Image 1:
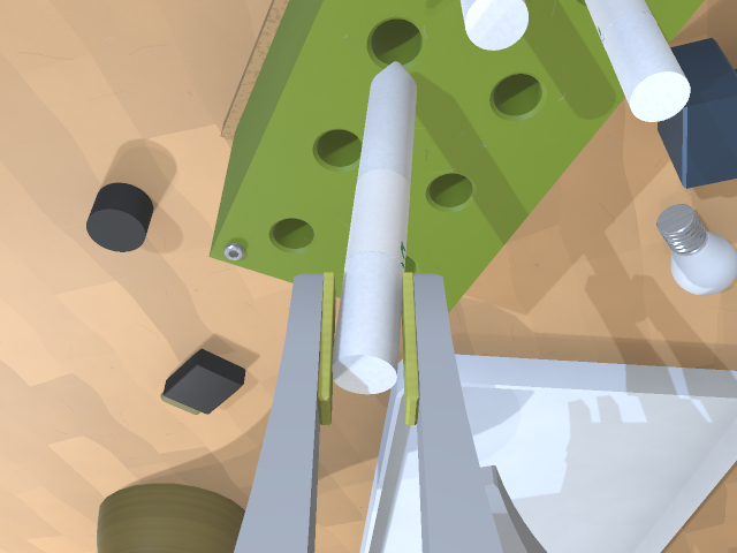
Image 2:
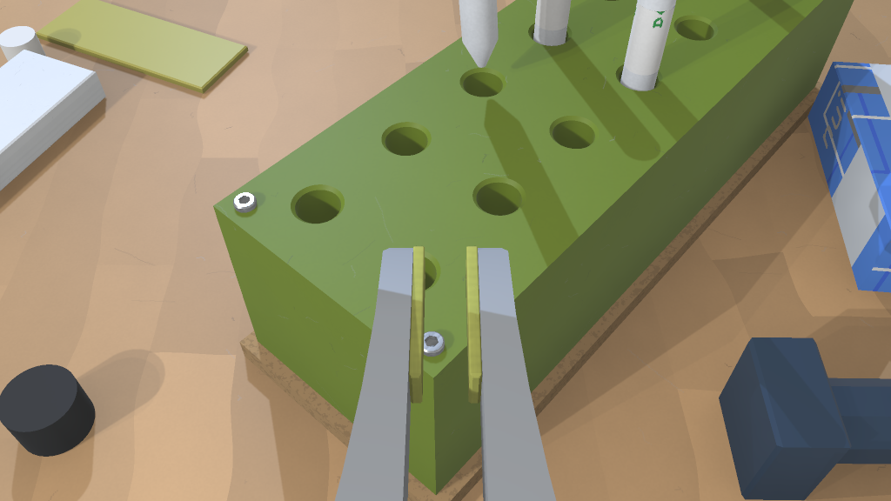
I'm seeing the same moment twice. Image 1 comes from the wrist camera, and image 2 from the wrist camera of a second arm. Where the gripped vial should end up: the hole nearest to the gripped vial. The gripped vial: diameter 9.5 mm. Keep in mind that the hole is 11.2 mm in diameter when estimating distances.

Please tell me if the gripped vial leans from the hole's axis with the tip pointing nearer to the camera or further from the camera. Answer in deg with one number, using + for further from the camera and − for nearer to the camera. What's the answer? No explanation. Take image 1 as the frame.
-1.2

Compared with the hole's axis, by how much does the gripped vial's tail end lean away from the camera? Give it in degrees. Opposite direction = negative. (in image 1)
1.2

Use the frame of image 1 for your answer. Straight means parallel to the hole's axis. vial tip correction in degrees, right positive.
-4.8

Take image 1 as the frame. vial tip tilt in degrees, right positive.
4.8

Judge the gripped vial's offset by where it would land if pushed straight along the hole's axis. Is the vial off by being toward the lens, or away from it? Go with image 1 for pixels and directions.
Away from the lens, 1.3 mm.

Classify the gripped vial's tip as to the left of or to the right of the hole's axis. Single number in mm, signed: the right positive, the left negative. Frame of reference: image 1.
-0.4
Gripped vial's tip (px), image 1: (396, 66)
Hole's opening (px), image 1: (396, 44)
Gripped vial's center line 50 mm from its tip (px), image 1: (378, 229)
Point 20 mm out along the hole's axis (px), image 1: (399, 95)
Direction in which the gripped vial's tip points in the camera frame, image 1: [0.08, -0.73, 0.68]
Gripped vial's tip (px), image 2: (481, 64)
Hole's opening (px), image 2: (483, 82)
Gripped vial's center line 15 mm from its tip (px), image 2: (478, 17)
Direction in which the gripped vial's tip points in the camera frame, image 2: [0.09, 0.64, 0.77]
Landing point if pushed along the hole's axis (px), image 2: (480, 84)
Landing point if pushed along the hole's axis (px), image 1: (395, 50)
